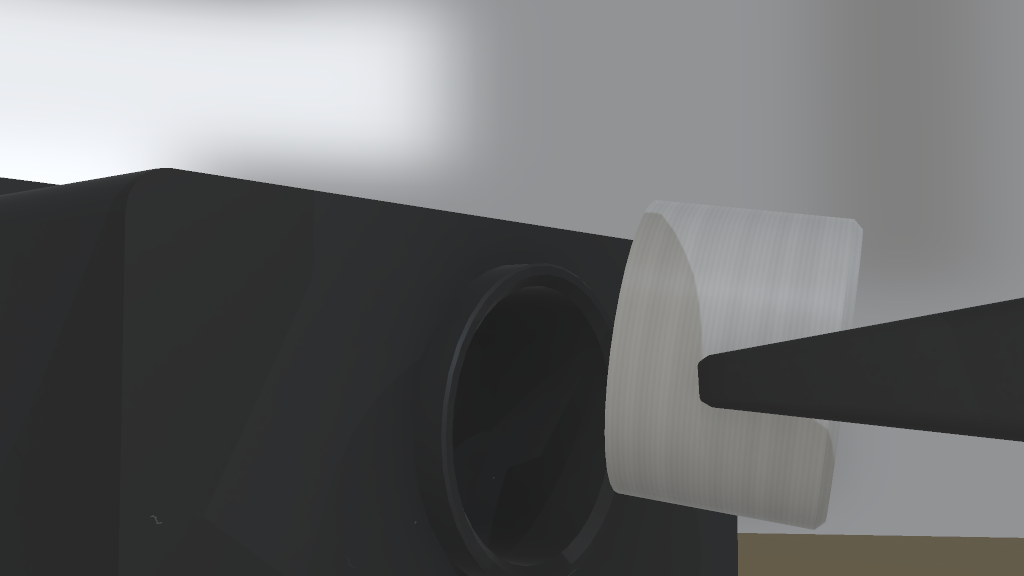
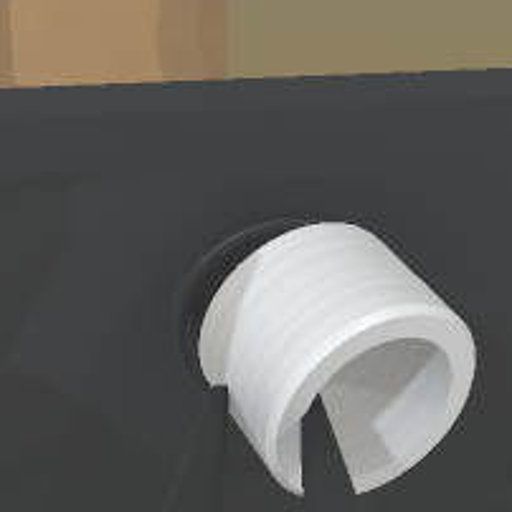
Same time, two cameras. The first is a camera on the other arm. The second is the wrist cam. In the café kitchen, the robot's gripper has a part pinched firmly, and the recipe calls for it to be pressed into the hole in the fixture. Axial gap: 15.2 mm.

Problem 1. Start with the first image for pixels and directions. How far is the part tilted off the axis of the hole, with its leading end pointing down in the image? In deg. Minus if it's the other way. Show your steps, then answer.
Leading end at [641, 346]
10 mm back along its center line: [719, 357]
If it were straight, that would be at [712, 346]
The difference has a component of 9.5 px down in the image
At about 8.0 px/mm, that's 9.5 / 8.0 = 1.2 mm
Its rear end leans asin(1.2 / 10) = 7° that way, so its leading end points up in the image
Final answer: -7
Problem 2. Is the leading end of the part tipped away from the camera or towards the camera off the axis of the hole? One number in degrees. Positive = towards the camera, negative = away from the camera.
20
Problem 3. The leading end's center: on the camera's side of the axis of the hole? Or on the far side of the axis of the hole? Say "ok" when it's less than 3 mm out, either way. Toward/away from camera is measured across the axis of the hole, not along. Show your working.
The first image: leading end at [641, 346], hole at [549, 424]
The second image: leading end at [300, 318], hole at [290, 328]
Let g be the gap along the axis, d the offset away from the first image's camera, and s the offset downward in the first image
s ≈ -10.9 mm
In the first image it looks 11.4 mm out along the axis: 0.82 g + 0.57 d + 0.03 s = 11.4
In the second image it looks 2.2 mm across the axis (right is positive): 0.95 d - 0.33 s = 2.2
Solving: g = 15.3 mm, d = -1.5 mm
Final answer: ok
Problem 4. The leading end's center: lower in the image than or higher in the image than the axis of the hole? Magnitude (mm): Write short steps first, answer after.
Leading end at [641, 346], hole at [549, 424]
Gap along the axis ≈ 15.2 mm
Pushed straight in, it lands at [545, 345]
Its miss has a component of 78.7 px up in the image
Scale that way ≈ 7.24 px/mm
Offset = 78.7 / 7.24 = 10.9 mm
Final answer: 10.9 mm higher
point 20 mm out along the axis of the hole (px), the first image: [678, 432]
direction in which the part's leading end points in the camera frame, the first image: [-0.94, -0.12, 0.31]
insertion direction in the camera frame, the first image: [-0.80, 0.03, 0.60]
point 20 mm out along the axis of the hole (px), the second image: [309, 387]
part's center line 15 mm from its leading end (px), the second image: [344, 370]
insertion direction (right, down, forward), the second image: [-0.14, -0.43, 0.89]
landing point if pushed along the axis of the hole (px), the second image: [286, 277]
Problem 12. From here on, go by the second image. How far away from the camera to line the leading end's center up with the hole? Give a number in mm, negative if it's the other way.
10.7
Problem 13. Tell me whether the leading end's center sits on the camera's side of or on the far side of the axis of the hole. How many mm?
10.7 mm to the camera's side
